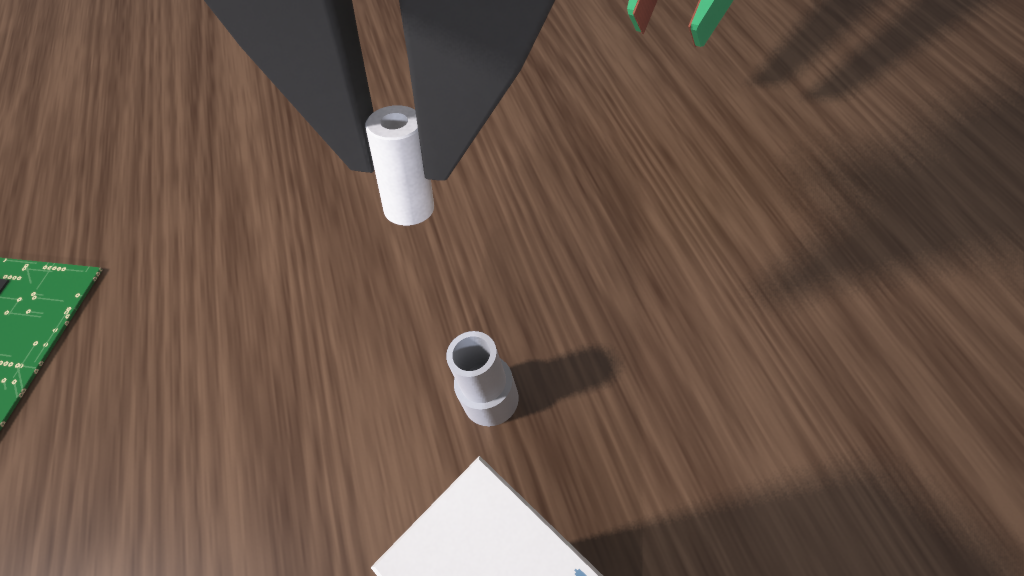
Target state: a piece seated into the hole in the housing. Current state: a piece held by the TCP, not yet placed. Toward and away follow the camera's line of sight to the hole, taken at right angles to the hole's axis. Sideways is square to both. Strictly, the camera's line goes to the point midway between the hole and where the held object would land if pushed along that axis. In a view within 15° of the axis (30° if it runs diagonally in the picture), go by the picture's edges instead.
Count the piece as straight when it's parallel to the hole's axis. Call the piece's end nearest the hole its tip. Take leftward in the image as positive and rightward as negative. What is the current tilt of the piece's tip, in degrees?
10°

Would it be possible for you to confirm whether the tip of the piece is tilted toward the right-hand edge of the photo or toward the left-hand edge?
It is tilted toward the left-hand edge.

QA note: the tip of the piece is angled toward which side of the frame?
Left

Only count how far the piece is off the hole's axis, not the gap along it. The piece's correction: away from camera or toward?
Toward the camera.

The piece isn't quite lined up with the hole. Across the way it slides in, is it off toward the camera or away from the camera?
away

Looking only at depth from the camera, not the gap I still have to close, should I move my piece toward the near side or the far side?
Toward the near side.

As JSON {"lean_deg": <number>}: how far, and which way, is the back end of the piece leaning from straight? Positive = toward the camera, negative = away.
{"lean_deg": -4}
